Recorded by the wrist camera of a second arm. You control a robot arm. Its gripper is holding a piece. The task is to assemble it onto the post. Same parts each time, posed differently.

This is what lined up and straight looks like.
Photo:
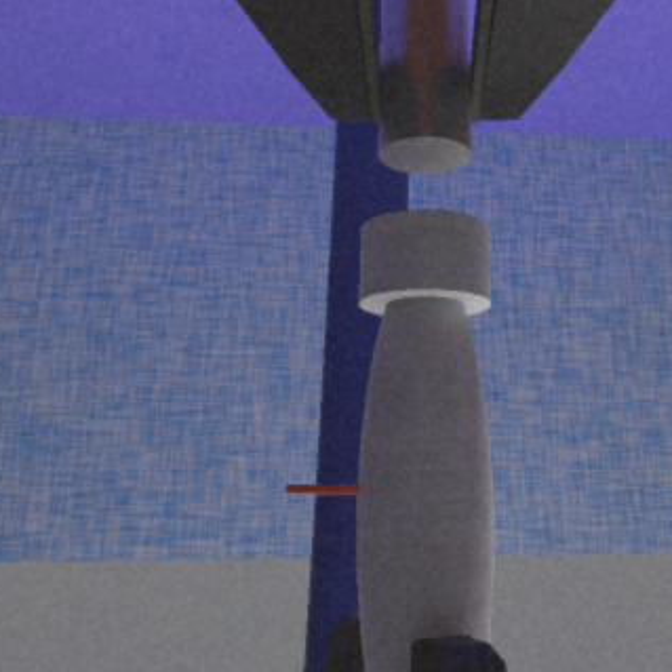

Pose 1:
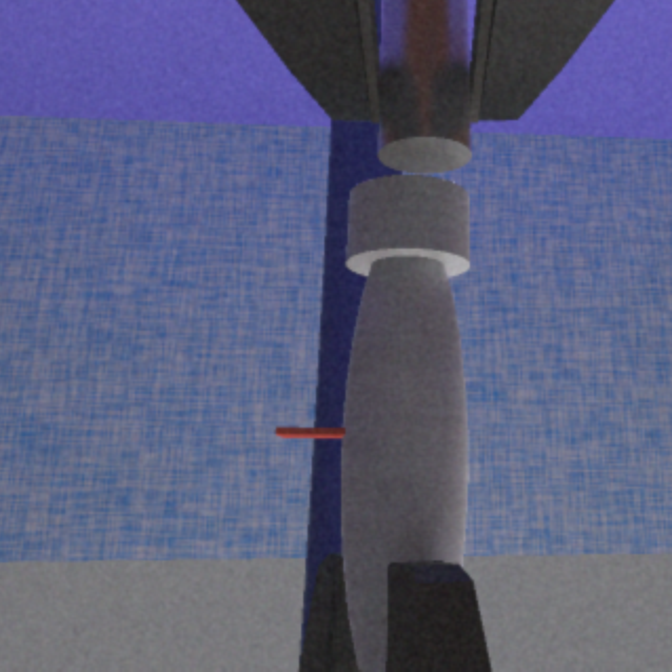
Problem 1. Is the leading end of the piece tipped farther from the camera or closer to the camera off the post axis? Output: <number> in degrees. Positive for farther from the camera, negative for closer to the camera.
0

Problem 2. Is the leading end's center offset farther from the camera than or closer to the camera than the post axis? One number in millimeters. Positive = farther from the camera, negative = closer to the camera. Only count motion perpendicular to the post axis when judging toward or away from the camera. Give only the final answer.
5.2

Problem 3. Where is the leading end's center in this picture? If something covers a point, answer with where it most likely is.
[409, 195]

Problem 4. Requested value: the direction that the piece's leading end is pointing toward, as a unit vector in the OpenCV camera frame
[0.01, -0.93, 0.37]
